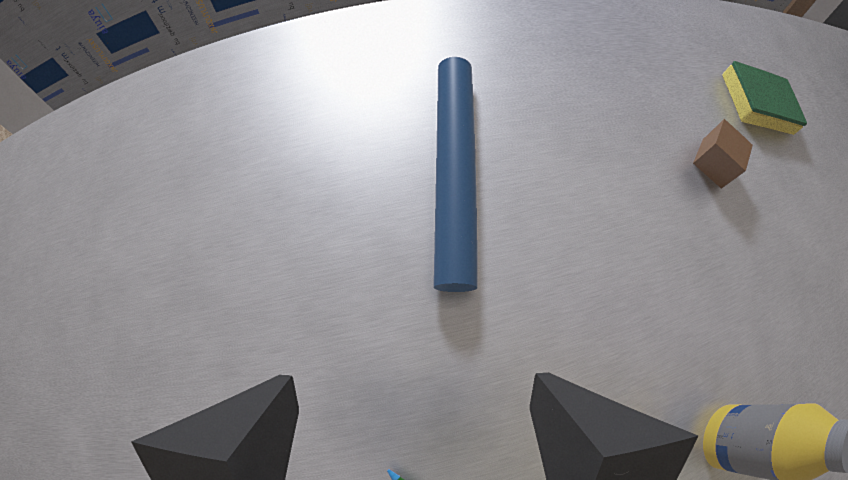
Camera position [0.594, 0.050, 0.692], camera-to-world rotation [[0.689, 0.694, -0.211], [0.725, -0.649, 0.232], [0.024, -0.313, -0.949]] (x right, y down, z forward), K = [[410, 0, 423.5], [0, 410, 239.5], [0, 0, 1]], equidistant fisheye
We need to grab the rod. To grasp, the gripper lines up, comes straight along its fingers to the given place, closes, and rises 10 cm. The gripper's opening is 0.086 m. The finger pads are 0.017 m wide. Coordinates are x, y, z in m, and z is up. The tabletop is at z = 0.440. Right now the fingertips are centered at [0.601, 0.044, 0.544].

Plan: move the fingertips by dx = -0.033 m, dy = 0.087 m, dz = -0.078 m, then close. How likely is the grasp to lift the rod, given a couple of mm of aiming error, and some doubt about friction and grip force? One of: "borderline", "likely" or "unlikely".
borderline

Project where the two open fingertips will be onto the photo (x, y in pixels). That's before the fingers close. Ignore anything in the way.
[411, 241] and [552, 240]
